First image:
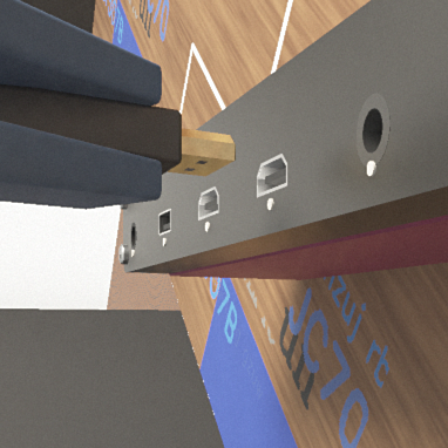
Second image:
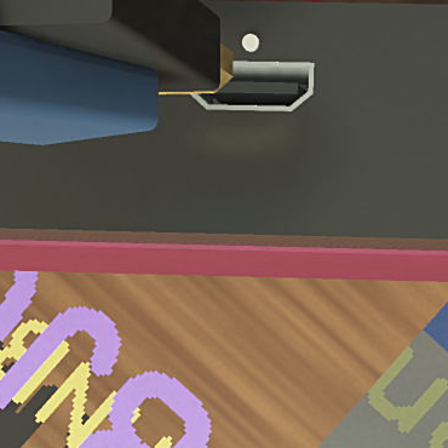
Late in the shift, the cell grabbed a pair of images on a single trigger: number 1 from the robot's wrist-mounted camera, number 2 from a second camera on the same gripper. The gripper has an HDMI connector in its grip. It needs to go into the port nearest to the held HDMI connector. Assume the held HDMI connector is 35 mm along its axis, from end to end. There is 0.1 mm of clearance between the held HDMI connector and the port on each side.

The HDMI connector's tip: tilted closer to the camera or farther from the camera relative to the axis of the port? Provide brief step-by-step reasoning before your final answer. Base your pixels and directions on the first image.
If it were straight, the HDMI connector would be seen about 73° from end-on
It's seen about 71° from end-on
Its tail end leans 73 - 71 = 2° closer to the camera, so its tip points farther from the camera
=> Farther
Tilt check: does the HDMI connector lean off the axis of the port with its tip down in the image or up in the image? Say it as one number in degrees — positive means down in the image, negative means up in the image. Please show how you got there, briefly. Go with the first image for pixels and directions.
Tip at x=221, y=155
20 mm back along its center line: x=94, y=138
If it were straight, that would be at x=92, y=141
The difference has a component of 3.2 px up in the image
At about 6.72 px/mm, that's 3.2 / 6.72 = 0.5 mm
Its tail end leans asin(0.5 / 20) = 1° that way, so its tip points down in the image
=> +1
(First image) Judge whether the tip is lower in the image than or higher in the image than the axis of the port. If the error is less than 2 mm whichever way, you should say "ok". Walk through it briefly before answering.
Tip at x=221, y=155, port at x=271, y=175
Gap along the axis ≈ 10.9 mm
Pushed straight in, it lands at x=283, y=162
Its miss has a component of 14.3 px up in the image
Scale that way ≈ 5.83 px/mm
Offset = 14.3 / 5.83 = 2.5 mm
=> Higher
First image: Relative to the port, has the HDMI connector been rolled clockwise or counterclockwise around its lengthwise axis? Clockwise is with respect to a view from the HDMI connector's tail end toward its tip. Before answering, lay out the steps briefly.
Across its tip, its midline runs from x=221, y=141 to x=221, y=169
Matched to the port, that would run from x=221, y=141 to x=220, y=169
So it's rolled about 2° counterclockwise
=> Counterclockwise
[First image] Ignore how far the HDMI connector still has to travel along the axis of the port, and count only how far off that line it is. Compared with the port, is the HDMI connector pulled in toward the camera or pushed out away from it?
Pulled in
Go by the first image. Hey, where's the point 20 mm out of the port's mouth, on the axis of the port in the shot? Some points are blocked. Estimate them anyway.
x=157, y=164
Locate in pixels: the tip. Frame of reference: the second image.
x=172, y=74
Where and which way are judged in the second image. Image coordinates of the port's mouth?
x=249, y=85
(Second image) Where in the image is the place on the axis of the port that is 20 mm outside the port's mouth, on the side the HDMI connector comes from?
x=198, y=41
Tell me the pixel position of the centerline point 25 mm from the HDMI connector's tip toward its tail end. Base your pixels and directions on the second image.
x=72, y=12
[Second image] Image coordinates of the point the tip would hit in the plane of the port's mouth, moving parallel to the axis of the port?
x=202, y=96
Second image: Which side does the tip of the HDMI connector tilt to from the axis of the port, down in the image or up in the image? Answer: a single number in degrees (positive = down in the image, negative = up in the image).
-1
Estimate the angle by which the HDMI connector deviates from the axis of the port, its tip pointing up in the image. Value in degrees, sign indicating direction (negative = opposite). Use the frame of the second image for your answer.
+1
